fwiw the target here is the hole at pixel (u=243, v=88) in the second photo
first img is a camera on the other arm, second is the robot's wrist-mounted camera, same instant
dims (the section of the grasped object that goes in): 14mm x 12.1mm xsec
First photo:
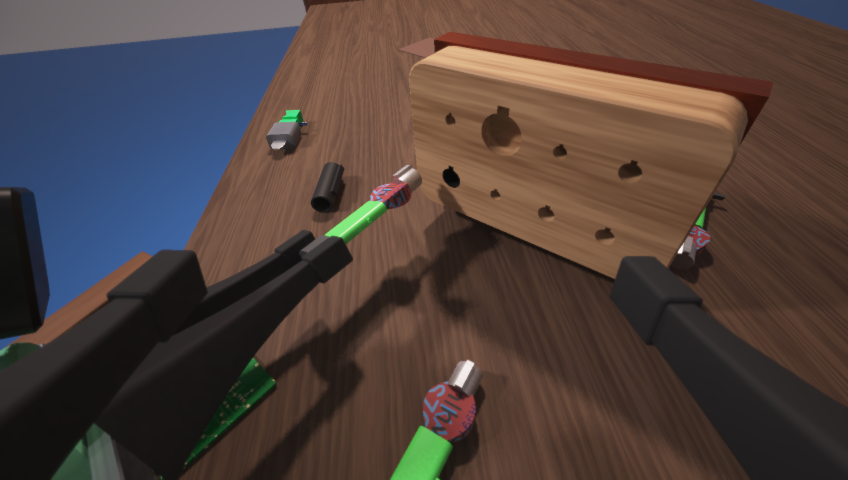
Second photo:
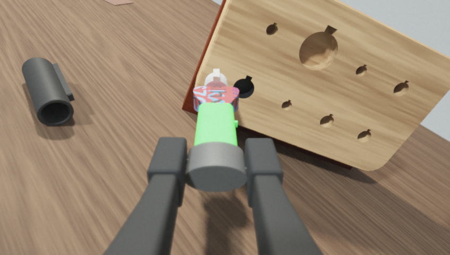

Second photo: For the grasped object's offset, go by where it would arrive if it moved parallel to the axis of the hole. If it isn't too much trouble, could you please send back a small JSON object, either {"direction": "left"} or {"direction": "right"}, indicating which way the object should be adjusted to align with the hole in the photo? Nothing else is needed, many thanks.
{"direction": "right"}
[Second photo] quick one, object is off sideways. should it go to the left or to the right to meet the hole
to the right
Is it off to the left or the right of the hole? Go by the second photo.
left
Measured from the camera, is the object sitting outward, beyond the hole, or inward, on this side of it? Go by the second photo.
Inward
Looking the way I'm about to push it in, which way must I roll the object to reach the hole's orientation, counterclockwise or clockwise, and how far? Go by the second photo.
Clockwise, 22°.
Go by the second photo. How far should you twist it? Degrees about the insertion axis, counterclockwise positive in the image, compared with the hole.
-22
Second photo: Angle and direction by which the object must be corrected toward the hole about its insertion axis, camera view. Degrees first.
22° clockwise
